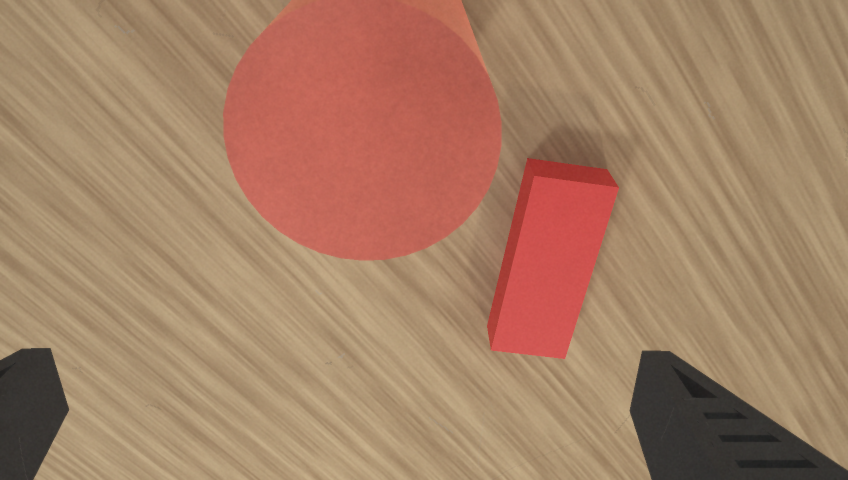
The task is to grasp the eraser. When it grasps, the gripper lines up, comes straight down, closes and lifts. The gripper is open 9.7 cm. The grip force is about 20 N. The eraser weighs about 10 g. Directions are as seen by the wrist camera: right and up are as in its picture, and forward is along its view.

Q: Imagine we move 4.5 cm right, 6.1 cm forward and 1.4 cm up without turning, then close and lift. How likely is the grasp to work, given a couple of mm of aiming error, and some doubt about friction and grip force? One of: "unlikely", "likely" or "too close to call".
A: too close to call

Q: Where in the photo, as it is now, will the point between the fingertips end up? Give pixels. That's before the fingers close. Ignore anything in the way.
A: [549, 276]

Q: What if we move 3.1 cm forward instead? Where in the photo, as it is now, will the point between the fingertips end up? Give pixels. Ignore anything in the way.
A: [366, 350]

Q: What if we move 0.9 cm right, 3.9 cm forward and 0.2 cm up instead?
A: [408, 337]

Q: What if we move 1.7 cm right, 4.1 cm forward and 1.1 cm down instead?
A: [443, 390]
